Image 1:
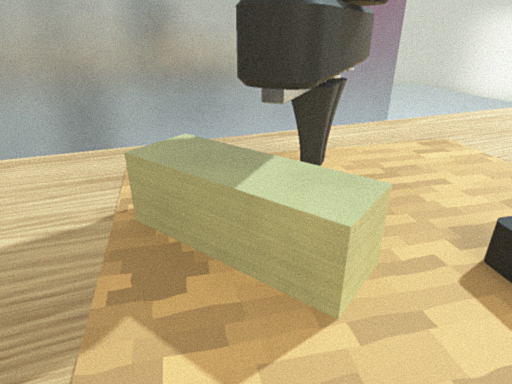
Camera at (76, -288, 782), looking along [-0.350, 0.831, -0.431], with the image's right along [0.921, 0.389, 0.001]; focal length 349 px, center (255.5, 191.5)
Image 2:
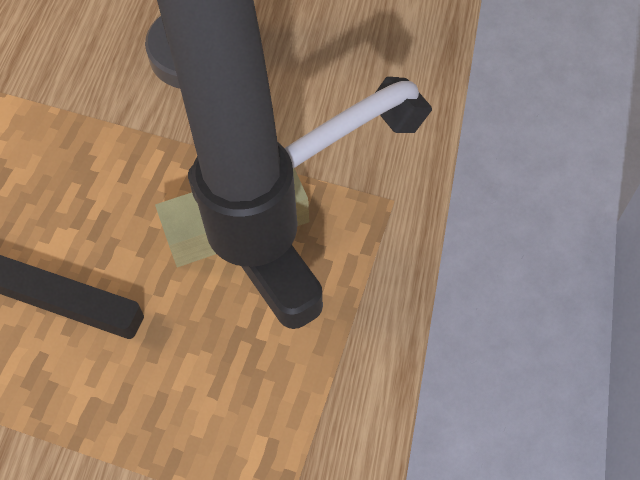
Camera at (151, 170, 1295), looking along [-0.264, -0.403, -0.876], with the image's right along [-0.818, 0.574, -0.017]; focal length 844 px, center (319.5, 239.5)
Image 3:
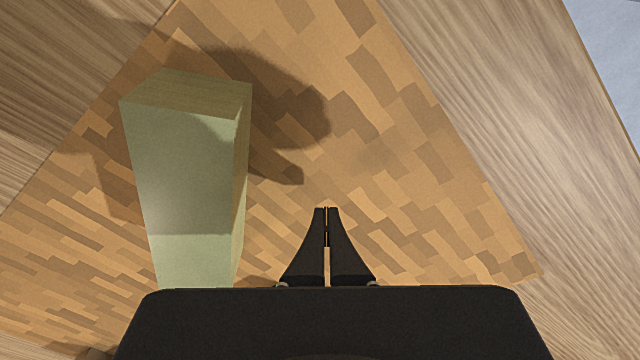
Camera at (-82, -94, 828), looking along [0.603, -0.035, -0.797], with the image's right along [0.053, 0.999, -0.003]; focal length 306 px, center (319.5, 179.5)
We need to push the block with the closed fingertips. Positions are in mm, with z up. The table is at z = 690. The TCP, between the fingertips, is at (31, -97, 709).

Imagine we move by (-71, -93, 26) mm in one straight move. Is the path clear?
No.
